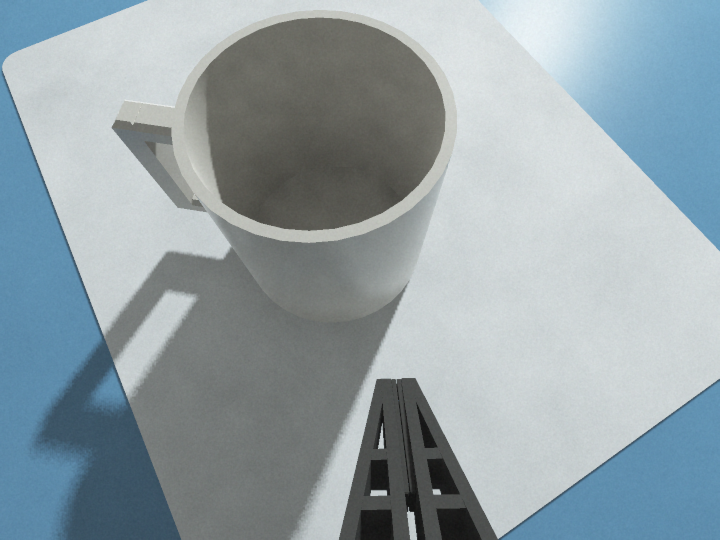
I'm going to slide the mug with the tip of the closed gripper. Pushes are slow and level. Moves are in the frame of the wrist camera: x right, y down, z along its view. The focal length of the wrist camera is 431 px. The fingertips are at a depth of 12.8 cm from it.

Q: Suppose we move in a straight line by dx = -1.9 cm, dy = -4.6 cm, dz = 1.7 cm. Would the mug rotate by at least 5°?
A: No

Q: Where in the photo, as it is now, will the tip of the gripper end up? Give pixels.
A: [335, 236]

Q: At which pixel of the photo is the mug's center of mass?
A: [313, 197]
